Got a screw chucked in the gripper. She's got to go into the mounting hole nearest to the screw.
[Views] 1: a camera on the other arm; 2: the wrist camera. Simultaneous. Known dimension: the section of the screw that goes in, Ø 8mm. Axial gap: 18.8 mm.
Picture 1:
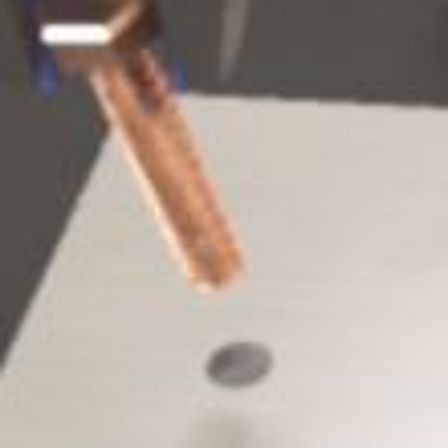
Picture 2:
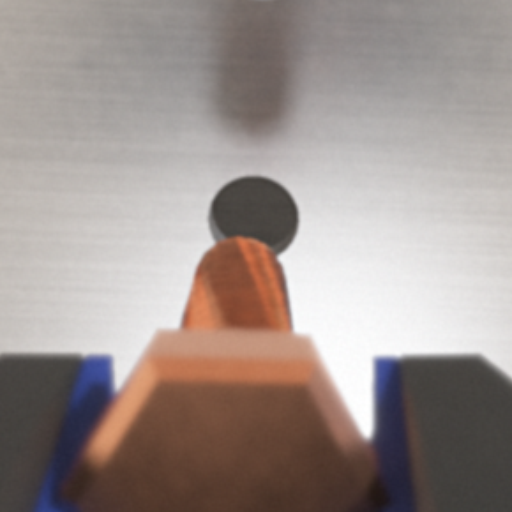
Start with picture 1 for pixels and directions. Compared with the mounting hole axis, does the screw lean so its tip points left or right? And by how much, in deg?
Right, 7 deg
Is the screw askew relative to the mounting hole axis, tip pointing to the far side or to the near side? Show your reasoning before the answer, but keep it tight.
Tip at x=214, y=267
30 mm back along its center line: x=145, y=115
If it were straight, that would be at x=168, y=83
The difference has a component of 22.6 px to the near side
At about 5.17 px/mm, that's 22.6 / 5.17 = 4.4 mm
Its tail end leans asin(4.4 / 30) = 8° that way, so its tip points to the far side
Answer: Far side
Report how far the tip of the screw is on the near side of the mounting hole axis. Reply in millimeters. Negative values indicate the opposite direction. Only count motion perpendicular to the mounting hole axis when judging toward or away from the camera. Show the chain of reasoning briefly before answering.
Picture 1: tip at x=214, y=267, mounting hole at x=239, y=365
Picture 2: tip at x=239, y=283, mounting hole at x=253, y=219
Let g be the gap along the axis, d the offset away from picture 1's camera, and s the offset to the right in picture 1
s ≈ 0.0 mm
In picture 1 it looks 13.0 mm out along the axis: 0.72 g + 0.7 d = 13.0
In picture 2 it looks -0.3 mm across the axis (right is positive): 0.52 d - 0.86 s = -0.3
Solving: g = 18.6 mm, d = -0.6 mm
Answer: 0.6
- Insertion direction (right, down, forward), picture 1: [0.00, 0.70, 0.72]
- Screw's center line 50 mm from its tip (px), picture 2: x=227, y=502
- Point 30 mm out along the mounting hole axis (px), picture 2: x=233, y=344
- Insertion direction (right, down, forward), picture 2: [0.00, -0.22, 0.98]
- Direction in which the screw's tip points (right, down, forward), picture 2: [-0.05, -0.04, 1.00]
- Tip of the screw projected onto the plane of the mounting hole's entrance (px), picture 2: x=251, y=214
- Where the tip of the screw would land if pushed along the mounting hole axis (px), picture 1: x=240, y=368
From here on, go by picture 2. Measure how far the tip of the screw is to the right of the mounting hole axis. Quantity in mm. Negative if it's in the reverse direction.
-0.3
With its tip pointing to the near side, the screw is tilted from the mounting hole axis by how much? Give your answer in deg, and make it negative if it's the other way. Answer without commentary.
-11
